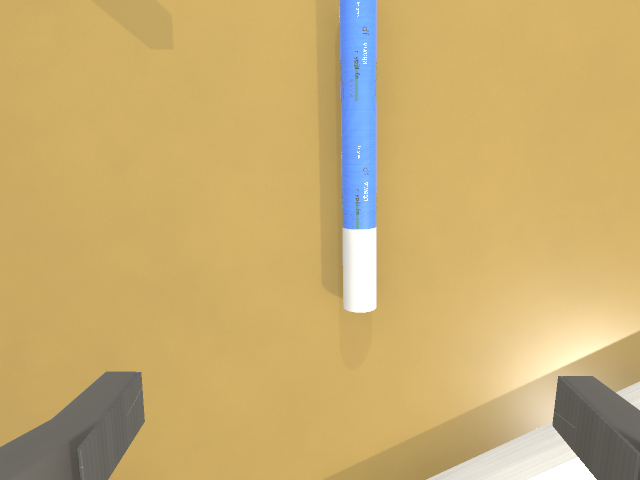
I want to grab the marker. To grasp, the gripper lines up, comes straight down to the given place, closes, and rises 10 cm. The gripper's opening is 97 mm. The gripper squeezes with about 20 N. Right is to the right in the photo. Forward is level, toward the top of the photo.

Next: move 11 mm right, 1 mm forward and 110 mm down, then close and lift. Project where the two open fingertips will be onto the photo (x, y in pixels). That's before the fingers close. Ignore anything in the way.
[254, 271] and [464, 273]

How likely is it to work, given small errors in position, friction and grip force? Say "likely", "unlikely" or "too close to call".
unlikely

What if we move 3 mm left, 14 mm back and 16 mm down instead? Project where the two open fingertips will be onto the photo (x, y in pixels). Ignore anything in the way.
[156, 413] and [509, 417]

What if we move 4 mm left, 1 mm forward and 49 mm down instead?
[182, 319] and [472, 322]

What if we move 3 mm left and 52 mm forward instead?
[110, 176] and [563, 180]

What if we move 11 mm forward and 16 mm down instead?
[164, 327] and [531, 331]
